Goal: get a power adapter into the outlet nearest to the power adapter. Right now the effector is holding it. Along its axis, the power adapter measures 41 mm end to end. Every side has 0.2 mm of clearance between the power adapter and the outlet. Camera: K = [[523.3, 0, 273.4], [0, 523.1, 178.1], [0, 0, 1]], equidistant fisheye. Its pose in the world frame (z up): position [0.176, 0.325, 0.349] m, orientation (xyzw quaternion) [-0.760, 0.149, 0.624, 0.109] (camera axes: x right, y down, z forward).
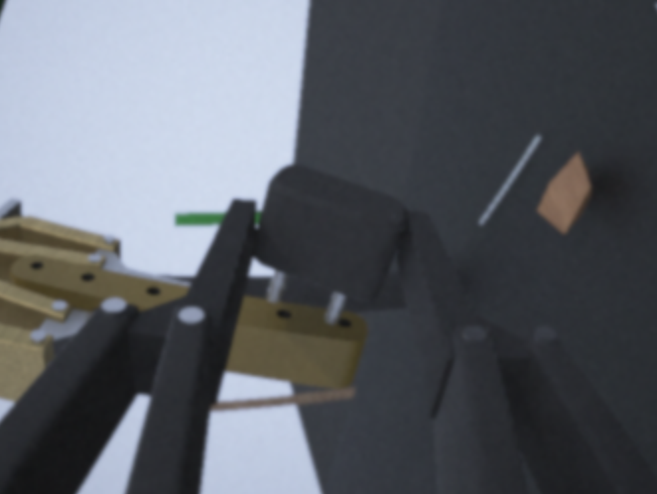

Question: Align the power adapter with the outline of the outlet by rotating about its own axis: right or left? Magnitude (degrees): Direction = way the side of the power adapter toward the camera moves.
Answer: 11 degrees right
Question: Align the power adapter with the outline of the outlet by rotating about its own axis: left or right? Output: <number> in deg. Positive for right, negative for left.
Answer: 11
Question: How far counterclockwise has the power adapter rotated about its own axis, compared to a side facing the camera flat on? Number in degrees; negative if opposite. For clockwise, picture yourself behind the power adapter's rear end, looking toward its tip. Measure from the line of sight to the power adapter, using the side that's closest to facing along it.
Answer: -2
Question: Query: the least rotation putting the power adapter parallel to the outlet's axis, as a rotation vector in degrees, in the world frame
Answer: [4, -4, 2]
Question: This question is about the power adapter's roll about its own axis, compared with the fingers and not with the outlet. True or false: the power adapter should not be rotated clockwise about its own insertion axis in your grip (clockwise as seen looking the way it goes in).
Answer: True
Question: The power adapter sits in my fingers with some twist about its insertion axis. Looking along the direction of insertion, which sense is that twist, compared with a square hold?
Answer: Clockwise
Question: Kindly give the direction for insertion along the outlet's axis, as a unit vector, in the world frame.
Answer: [-0.70, -0.71, 0.07]
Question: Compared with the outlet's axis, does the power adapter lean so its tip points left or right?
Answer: left
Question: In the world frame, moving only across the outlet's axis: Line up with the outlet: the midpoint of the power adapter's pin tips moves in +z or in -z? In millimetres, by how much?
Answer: 4.1 mm -z
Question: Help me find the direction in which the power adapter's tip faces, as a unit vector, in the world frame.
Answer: [-0.71, -0.68, 0.18]
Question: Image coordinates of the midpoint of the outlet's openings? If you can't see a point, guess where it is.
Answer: (314, 318)
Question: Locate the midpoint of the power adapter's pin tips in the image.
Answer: (301, 310)
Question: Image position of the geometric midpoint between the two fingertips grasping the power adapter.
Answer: (328, 231)
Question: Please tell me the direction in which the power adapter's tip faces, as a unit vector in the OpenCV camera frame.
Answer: [-0.24, 0.89, 0.38]
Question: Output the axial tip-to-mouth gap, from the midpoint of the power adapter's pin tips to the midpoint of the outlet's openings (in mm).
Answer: 2.6
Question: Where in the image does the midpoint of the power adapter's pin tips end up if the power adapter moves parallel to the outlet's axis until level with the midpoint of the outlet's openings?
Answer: (300, 316)
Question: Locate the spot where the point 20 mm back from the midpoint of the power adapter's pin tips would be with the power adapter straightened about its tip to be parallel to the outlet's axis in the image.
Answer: (312, 255)
